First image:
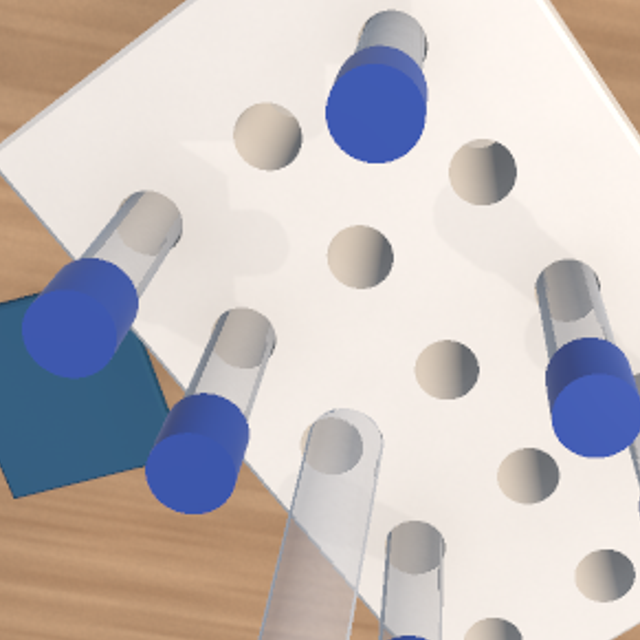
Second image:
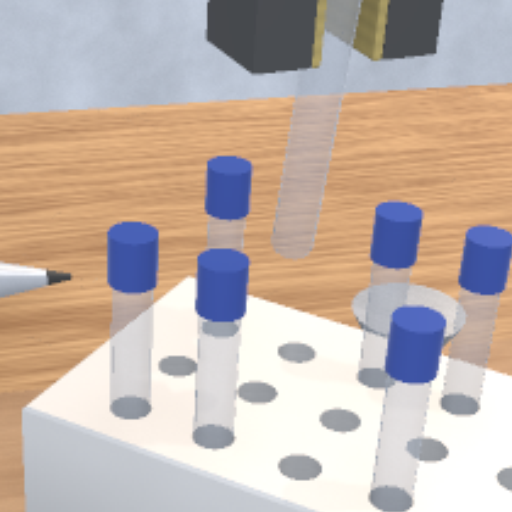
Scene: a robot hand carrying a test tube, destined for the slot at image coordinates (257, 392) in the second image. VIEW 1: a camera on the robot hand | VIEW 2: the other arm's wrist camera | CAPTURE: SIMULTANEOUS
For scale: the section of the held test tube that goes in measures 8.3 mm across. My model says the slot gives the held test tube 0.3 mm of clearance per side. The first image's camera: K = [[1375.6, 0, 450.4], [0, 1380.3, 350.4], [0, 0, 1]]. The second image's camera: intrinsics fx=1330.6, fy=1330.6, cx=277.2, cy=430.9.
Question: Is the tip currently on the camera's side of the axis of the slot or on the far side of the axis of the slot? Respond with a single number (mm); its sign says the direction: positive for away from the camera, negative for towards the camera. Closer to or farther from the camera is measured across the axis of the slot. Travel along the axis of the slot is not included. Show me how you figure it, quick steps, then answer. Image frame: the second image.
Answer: The second image: tip at (291,246), slot at (257,392)
The first image: tip at (347,434), slot at (360,257)
Let g be the gap along the axis, d the offset away from the second image's camera, and s the offset to the right in the second image
s ≈ 4.6 mm
In the second image it looks 29.7 mm out along the axis: 0.84 g + 0.54 d - 0.01 s = 29.7
In the first image it looks 19.4 mm out along the axis: 0.31 g - 0.9 d + 0.3 s = 19.4
Solving: g = 39.5 mm, d = -6.4 mm
Answer: -6.4
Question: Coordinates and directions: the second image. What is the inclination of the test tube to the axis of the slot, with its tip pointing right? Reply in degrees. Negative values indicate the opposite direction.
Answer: -4
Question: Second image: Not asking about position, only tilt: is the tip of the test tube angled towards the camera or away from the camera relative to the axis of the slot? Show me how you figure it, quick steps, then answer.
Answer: If it were straight, the test tube would be seen about 63° from end-on
It's seen about 48° from end-on
Its tail end leans 63 - 48 = 15° towards the camera, so its tip points away from the camera
Answer: away
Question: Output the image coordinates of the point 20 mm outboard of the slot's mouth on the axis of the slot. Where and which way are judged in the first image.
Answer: (350,307)
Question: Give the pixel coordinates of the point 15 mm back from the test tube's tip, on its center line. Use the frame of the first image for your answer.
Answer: (327,530)
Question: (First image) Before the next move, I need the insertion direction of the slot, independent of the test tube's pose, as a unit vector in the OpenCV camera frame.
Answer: [0.00, -0.37, 0.93]
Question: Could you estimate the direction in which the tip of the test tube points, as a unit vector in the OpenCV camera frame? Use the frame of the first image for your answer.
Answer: [0.08, -0.59, 0.80]
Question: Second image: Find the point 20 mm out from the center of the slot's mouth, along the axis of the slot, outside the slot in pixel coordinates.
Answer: (263,313)
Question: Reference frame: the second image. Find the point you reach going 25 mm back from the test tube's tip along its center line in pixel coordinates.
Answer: (309,146)
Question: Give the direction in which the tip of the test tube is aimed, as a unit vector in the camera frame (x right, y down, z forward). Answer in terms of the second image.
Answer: [-0.13, 0.64, 0.76]
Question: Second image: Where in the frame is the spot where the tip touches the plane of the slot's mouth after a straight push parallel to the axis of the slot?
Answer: (276,410)
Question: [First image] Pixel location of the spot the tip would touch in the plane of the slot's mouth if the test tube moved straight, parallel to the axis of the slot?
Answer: (367,312)
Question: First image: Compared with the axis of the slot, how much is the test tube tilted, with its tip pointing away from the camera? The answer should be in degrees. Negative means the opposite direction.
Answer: -15
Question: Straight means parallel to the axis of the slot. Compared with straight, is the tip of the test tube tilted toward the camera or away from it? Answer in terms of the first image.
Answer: The tip is tilted 15° toward the camera.
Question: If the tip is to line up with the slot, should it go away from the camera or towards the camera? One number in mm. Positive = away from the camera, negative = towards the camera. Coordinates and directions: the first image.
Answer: -7.5
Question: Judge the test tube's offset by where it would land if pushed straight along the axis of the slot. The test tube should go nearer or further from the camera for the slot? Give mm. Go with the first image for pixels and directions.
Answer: Nearer, 7.5 mm.
